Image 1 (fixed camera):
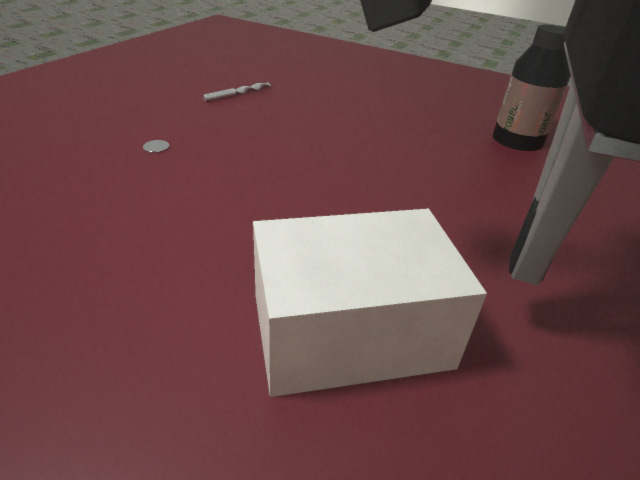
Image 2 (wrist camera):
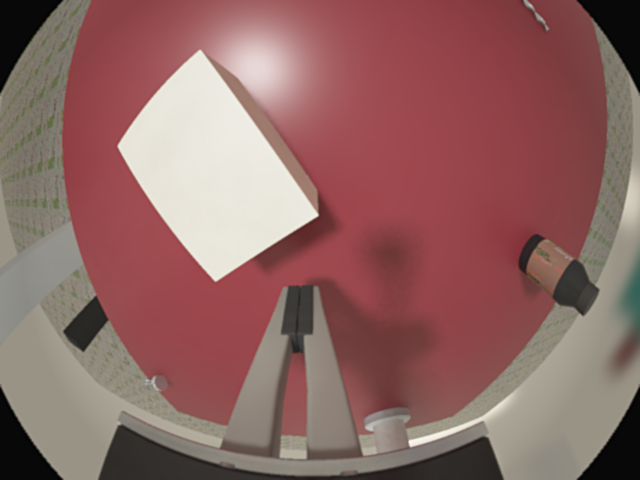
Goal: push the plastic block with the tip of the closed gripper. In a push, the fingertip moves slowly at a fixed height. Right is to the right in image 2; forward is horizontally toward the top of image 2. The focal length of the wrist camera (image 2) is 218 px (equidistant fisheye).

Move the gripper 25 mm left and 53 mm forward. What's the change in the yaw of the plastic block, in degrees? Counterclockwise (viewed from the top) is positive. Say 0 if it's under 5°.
0

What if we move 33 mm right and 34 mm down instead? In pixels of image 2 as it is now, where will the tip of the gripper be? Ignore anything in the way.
[348, 265]

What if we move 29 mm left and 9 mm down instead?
[258, 286]

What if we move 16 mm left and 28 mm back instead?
[280, 326]

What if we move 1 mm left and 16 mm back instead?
[300, 314]
